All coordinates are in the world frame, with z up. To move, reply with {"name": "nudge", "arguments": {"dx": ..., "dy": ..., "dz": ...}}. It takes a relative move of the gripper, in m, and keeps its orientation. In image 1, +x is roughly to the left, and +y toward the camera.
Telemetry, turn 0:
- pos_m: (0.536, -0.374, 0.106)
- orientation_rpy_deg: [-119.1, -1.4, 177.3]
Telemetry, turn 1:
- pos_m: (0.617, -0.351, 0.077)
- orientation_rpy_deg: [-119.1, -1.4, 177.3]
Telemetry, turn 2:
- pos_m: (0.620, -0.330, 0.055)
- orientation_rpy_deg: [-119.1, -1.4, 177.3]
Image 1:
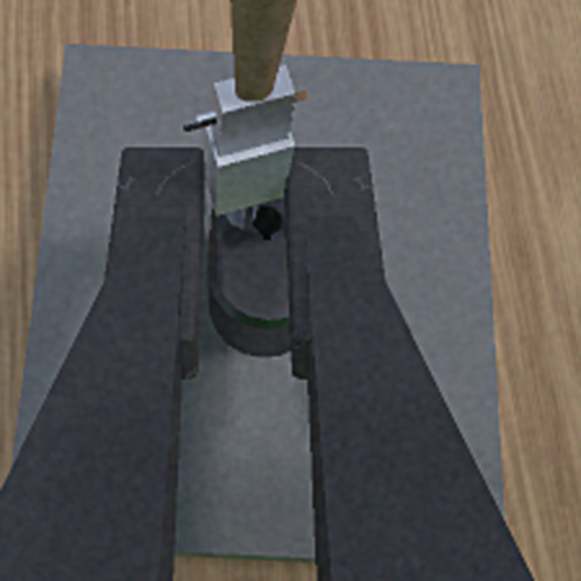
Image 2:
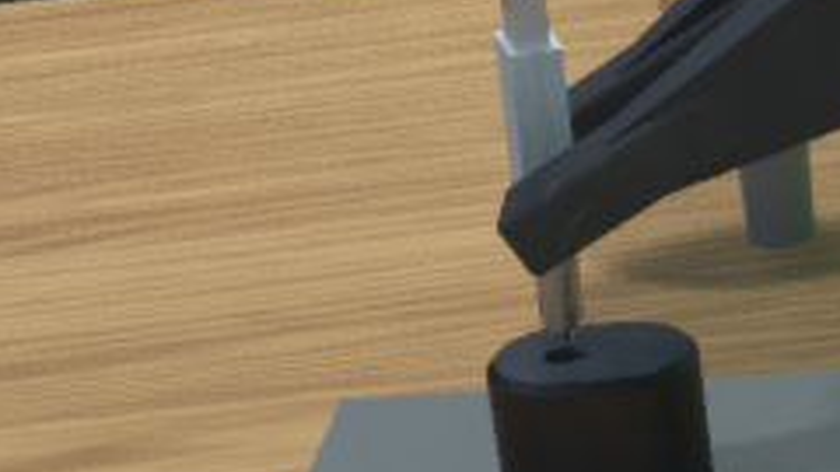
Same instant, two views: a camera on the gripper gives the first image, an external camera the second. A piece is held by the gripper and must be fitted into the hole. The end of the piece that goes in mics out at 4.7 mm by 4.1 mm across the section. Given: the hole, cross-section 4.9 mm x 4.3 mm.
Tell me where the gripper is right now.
(0.620, -0.330, 0.055)
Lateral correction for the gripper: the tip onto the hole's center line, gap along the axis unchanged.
{"name": "nudge", "arguments": {"dx": -0.004, "dy": -0.001, "dz": 0.000}}
